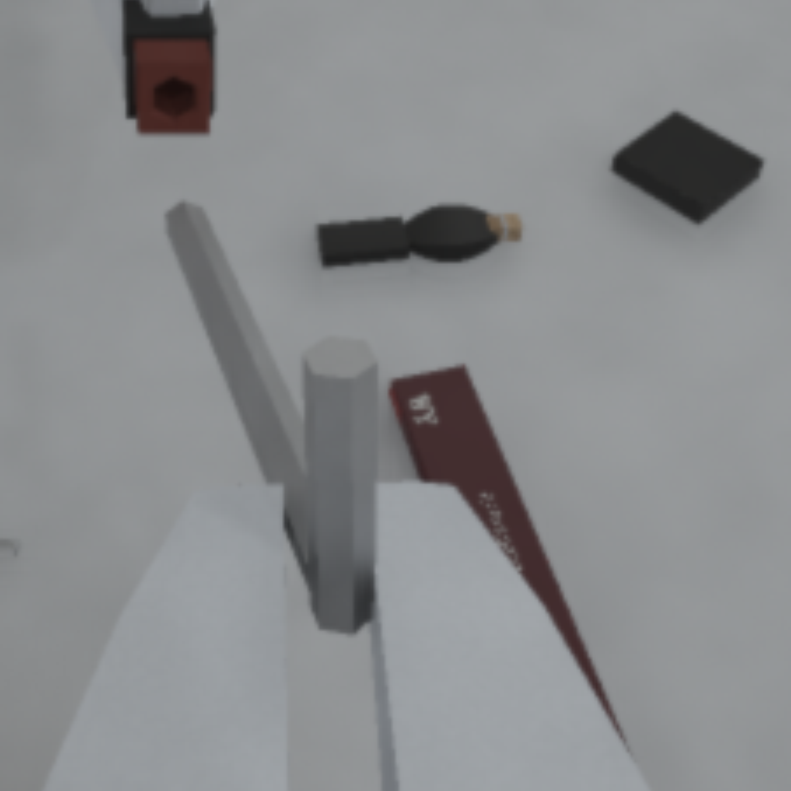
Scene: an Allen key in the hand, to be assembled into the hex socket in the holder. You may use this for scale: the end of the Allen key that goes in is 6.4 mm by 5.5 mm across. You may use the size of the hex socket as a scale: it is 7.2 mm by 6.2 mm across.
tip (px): [184, 218]
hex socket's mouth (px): [174, 99]
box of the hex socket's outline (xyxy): [153, 79, 194, 119]
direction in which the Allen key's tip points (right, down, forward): [-0.27, -0.45, 0.85]
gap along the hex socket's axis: 19.9 mm
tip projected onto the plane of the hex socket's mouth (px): [175, 152]
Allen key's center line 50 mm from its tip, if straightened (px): [216, 458]
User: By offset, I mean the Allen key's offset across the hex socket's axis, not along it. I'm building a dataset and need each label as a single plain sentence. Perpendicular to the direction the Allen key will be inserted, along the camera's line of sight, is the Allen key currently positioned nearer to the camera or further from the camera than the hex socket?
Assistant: It is positioned further from the camera.
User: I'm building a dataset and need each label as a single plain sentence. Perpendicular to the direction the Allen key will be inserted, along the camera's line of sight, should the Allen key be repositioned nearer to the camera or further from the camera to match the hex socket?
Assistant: It should be repositioned nearer to the camera.
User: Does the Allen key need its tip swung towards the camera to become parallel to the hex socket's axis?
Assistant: yes
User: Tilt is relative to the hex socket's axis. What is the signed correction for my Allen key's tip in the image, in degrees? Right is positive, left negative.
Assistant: 8°
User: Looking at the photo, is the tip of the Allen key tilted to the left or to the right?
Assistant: To the left.
